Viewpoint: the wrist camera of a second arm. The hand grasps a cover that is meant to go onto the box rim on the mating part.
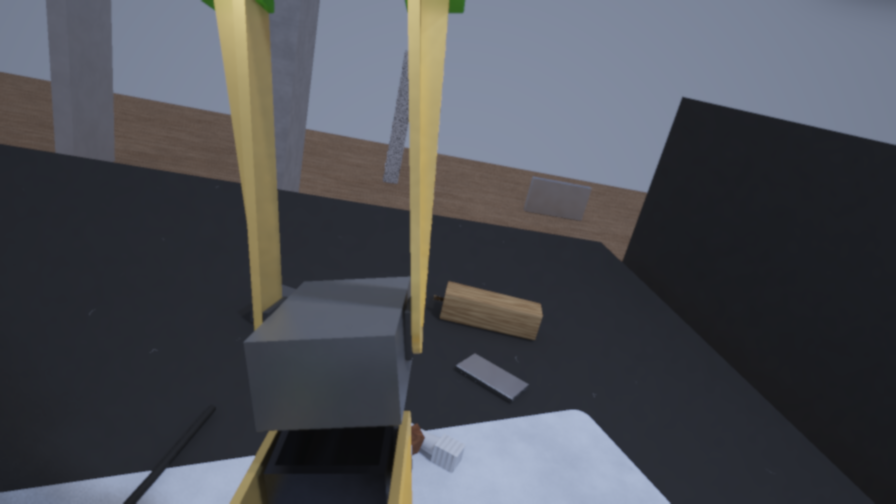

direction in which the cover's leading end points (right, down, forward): [0.05, 0.98, 0.21]

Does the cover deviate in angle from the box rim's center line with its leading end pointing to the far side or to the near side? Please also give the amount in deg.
9.5° to the near side

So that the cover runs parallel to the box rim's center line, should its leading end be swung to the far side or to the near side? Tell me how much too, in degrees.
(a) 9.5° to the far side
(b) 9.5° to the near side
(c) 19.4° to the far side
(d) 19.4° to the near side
a
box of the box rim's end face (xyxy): [263, 366, 400, 473]
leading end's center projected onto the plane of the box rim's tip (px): [351, 407]
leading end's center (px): [348, 379]
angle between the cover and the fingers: 4.9°

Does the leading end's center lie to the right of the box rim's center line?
yes

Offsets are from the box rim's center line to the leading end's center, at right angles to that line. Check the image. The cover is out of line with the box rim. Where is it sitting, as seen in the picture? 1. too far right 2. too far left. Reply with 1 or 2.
1
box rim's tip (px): [342, 412]

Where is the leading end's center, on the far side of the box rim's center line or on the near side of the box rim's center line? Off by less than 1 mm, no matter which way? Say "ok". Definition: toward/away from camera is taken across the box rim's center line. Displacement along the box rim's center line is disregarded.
far side

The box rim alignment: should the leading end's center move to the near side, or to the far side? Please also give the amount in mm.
1.7 mm to the near side
